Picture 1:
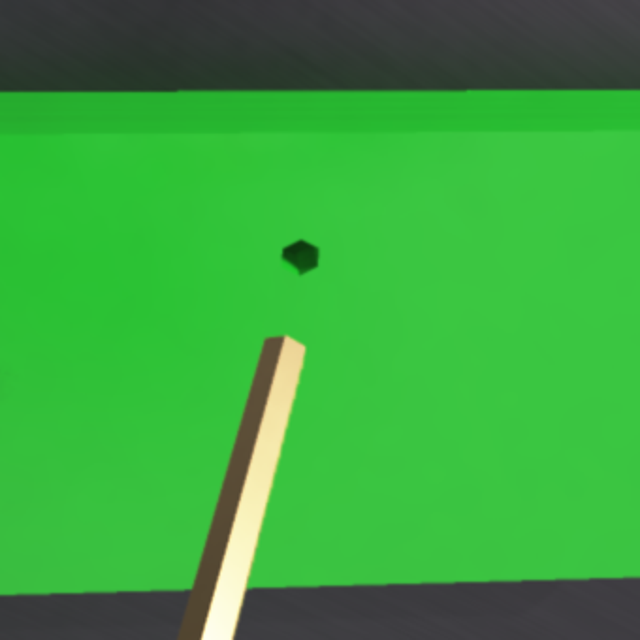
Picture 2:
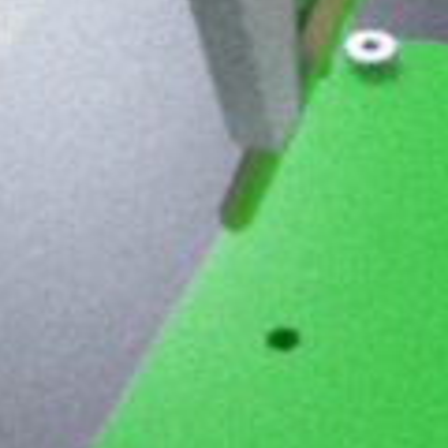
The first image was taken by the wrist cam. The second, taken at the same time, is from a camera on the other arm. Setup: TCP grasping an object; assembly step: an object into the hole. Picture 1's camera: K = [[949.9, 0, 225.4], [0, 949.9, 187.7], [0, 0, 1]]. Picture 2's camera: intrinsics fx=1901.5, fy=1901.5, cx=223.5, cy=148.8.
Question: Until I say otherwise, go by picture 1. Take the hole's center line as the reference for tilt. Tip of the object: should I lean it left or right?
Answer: Left.

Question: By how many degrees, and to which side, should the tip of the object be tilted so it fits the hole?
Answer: 22° to the left

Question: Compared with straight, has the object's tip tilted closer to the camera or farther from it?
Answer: Closer to the camera.

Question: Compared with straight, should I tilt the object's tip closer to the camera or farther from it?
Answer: Farther from the camera.

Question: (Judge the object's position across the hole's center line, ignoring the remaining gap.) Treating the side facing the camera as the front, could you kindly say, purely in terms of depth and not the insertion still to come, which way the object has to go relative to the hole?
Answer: Toward the back

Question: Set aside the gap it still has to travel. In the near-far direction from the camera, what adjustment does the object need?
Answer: Move it farther from the camera.
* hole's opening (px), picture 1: (300, 257)
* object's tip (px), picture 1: (285, 346)
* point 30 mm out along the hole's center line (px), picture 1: (352, 476)
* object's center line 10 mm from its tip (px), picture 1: (253, 464)
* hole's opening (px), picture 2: (283, 339)
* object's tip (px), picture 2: (234, 218)
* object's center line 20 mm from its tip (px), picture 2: (274, 129)
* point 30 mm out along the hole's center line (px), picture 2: (271, 117)
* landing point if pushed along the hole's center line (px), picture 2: (244, 354)
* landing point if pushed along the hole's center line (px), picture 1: (264, 229)
